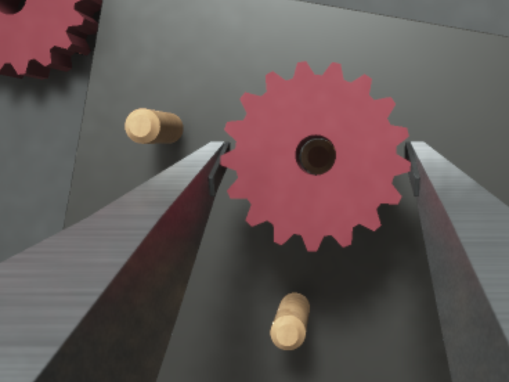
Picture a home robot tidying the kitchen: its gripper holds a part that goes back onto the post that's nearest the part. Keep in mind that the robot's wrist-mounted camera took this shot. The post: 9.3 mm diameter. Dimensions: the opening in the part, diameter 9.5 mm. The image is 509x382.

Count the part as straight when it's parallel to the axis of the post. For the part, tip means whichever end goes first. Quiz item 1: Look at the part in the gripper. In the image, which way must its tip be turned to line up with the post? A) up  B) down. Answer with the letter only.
A
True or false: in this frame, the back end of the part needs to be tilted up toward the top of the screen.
False
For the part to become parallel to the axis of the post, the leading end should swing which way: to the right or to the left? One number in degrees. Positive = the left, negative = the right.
0
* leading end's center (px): (318, 156)
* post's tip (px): (318, 156)
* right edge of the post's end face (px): (329, 156)
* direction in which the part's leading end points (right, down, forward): [0.01, 0.06, 1.00]
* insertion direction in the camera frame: [0.00, 0.00, 1.00]
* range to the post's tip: 14.5 cm
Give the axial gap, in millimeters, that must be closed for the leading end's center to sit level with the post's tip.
Hard to tell when looking along the axis: about 0 to 5 mm. A look from the side would settle it.
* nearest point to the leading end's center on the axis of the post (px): (317, 157)
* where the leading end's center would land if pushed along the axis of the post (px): (318, 156)
